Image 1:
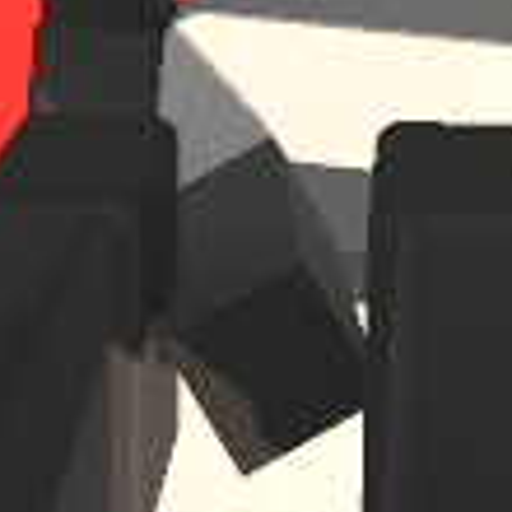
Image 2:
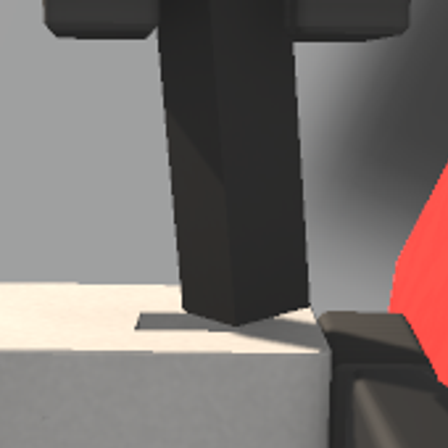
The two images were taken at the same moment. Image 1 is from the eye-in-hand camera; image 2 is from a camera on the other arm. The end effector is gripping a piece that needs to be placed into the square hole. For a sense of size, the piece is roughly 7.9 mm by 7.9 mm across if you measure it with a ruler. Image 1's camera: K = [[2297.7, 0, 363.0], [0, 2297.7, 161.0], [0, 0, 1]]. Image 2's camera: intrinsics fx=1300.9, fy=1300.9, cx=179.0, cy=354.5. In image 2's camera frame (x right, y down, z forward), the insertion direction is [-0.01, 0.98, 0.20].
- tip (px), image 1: x=250, y=219
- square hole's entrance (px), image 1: x=328, y=233
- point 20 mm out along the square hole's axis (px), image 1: x=312, y=340
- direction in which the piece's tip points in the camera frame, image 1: [-0.08, -0.19, 0.98]
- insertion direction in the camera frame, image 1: [0.03, -0.27, 0.96]
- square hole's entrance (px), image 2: x=188, y=321
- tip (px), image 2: x=245, y=309
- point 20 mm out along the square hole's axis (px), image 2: x=191, y=88
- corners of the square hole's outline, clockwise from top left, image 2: x=140, y=312, x=239, y=313, x=241, y=331, x=134, y=330
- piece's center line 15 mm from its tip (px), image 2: x=232, y=135
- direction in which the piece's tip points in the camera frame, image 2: [0.09, 0.95, 0.28]
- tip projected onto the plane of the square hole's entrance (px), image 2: x=245, y=324
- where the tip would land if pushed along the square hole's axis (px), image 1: x=252, y=213

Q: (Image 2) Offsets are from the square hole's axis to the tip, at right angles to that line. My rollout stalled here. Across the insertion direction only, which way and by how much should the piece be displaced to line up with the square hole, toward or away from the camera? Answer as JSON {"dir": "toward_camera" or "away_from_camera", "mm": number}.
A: {"dir": "away_from_camera", "mm": 1}

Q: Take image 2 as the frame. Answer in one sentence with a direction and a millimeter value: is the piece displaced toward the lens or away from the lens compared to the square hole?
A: It is displaced 1 mm toward the lens.

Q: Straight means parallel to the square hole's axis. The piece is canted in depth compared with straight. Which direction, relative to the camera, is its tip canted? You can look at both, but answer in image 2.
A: Away from the camera

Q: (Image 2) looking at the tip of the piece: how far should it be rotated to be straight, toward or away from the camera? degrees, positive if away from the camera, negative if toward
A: -5°

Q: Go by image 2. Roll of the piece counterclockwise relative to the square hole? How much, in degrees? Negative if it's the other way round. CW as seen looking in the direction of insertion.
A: +35

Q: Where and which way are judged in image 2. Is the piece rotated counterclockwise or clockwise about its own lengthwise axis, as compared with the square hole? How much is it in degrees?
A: counterclockwise, 35°

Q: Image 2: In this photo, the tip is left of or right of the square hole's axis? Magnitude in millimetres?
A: right, 5 mm

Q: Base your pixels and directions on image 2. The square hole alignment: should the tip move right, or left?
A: left

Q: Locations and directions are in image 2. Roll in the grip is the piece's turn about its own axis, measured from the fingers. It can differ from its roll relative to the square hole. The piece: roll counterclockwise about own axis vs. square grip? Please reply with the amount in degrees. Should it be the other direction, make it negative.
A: +30

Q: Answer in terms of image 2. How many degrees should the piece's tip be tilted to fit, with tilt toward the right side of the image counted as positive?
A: -6°

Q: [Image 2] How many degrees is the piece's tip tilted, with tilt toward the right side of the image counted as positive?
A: 6°

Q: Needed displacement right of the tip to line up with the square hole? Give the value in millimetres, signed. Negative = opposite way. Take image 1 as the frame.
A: +5

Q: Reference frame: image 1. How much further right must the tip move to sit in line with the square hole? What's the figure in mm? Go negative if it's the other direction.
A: +5
